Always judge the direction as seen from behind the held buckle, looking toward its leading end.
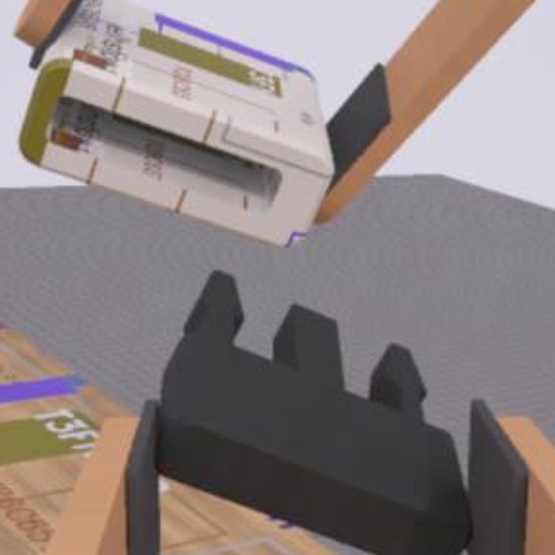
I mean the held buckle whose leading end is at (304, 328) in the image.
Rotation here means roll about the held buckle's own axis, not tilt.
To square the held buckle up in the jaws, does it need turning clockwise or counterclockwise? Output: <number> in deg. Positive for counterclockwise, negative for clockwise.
24.9
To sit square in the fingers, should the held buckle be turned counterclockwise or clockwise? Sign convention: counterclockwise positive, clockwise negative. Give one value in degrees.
24.9
